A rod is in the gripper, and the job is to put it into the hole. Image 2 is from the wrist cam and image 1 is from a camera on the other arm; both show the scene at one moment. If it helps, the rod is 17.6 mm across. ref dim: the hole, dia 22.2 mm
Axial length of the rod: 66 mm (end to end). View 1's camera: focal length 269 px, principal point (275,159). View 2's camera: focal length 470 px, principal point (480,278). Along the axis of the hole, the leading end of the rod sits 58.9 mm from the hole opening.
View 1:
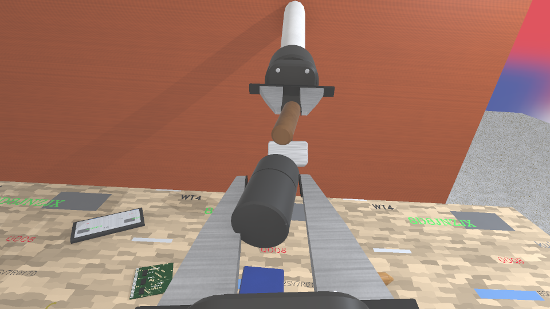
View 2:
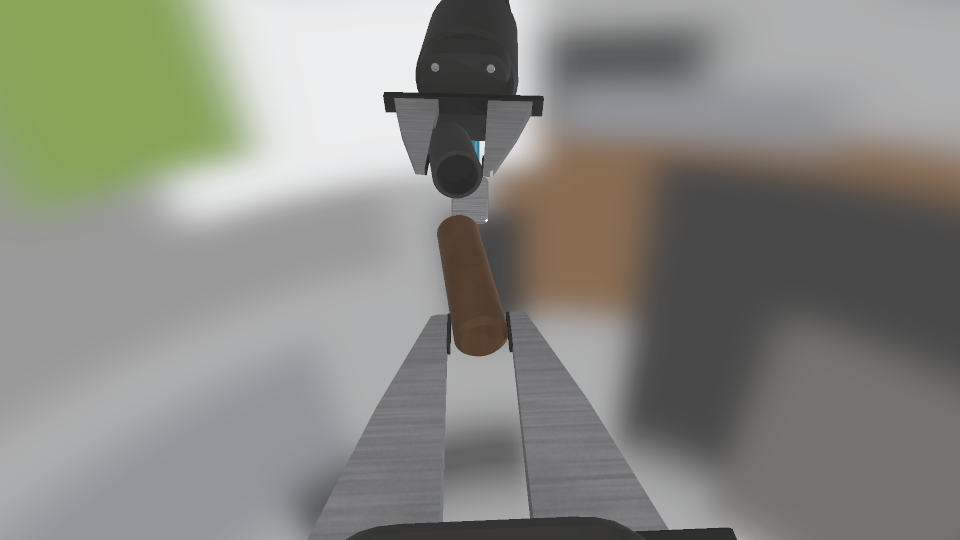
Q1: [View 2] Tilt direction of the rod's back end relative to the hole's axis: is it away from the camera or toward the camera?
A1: away
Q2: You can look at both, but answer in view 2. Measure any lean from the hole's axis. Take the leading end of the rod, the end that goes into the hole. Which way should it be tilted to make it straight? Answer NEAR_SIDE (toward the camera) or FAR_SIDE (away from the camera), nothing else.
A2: FAR_SIDE
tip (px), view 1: (281,136)
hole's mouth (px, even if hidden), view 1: (277,173)
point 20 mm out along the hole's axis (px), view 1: (282,159)
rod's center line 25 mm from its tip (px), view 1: (286,124)
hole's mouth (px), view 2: (457,175)
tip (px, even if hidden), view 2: (457,230)
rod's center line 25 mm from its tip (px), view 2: (465,265)
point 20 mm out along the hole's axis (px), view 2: (462,191)
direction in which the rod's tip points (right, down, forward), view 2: [-0.16, -0.60, 0.78]
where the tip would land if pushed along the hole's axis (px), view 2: (444,176)
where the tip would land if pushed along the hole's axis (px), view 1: (266,172)
